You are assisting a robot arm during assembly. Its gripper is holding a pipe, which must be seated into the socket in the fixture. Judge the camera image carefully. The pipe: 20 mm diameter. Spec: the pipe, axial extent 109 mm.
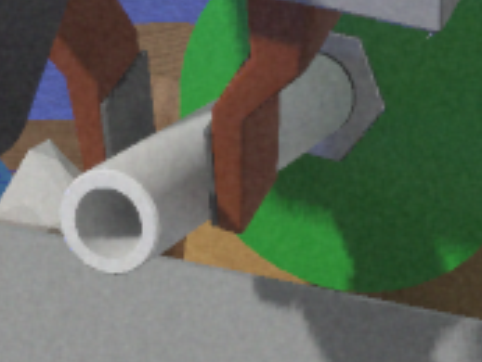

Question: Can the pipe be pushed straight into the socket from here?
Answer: Yes. It's lined up and straight, so push it straight in.
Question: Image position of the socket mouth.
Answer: (314, 93)
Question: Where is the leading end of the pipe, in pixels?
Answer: (311, 94)
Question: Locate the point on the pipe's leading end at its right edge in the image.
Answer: (352, 98)
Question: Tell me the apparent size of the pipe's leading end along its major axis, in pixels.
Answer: 86
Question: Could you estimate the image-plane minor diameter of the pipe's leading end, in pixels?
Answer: 78
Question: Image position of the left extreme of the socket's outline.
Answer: (273, 89)
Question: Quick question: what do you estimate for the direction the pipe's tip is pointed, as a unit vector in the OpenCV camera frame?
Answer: [0.37, -0.25, 0.89]
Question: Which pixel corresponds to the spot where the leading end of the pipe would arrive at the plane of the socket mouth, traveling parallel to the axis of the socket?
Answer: (313, 93)
